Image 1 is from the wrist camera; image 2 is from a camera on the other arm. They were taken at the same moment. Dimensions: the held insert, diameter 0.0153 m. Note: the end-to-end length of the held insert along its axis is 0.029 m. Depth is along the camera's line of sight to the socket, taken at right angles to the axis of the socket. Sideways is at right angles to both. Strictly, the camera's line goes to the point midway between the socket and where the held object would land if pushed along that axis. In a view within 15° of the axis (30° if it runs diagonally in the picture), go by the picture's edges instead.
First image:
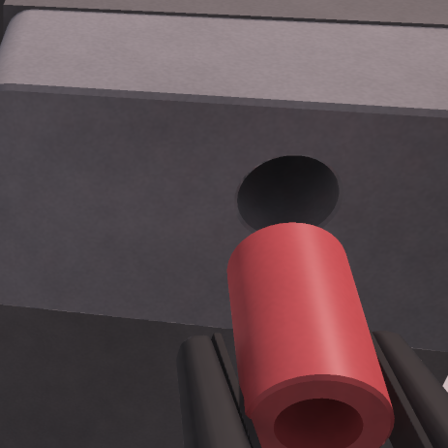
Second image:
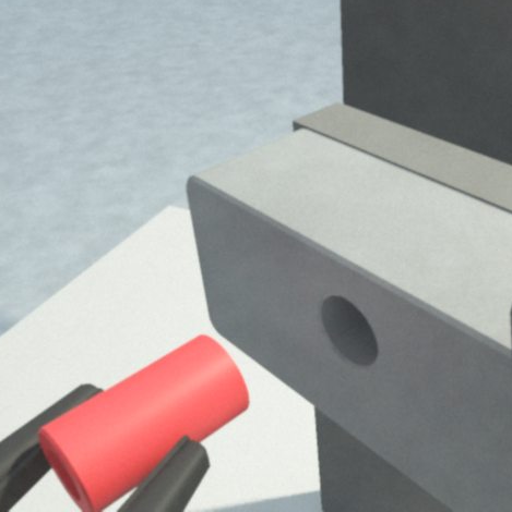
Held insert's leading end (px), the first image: (285, 269)
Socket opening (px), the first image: (287, 199)
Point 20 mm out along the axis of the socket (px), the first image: (304, 273)
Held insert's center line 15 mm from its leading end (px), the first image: (300, 342)
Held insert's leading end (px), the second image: (221, 373)
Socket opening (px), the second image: (346, 332)
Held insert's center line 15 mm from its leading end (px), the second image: (145, 422)
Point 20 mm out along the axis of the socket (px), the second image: (267, 387)
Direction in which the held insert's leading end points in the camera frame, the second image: [0.70, -0.42, 0.58]
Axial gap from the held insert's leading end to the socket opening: 26.0 mm
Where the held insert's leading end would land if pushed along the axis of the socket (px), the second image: (329, 303)
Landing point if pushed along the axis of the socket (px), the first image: (266, 171)
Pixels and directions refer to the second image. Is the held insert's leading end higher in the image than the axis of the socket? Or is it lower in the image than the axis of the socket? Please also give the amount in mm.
6.4 mm higher
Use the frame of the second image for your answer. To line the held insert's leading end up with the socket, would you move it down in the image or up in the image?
Down
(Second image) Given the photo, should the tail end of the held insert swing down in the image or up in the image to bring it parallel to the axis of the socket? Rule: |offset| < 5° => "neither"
neither
